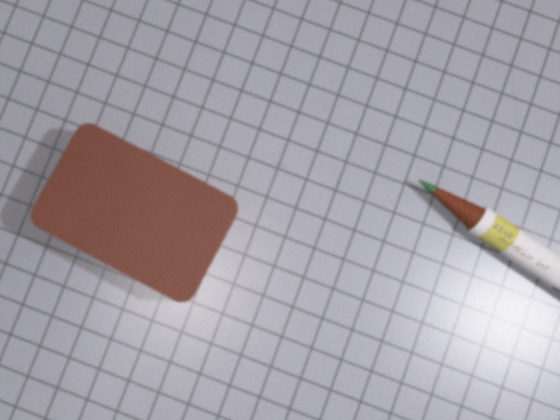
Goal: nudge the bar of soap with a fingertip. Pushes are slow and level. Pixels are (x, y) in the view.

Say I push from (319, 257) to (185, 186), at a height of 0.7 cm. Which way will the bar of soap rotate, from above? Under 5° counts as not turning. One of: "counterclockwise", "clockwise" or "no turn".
counterclockwise
